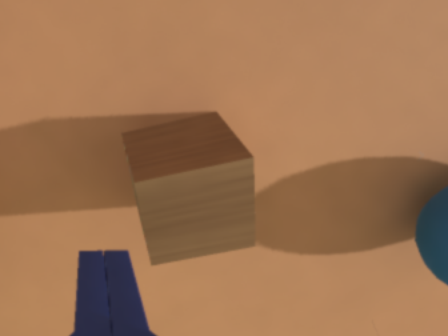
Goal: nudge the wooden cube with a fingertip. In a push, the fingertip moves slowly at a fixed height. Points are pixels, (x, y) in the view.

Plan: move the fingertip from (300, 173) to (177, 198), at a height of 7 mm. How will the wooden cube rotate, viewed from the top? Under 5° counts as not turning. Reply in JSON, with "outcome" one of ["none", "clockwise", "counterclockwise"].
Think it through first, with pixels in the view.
In the view, it goes mostly left.
The center of mass is at (184, 186). Projected to the push's height, it's at (177, 169).
The push's line passes below the center of mass.
Pushing left, below the center of mass, turns it clockwise.
Answer: {"outcome": "clockwise"}
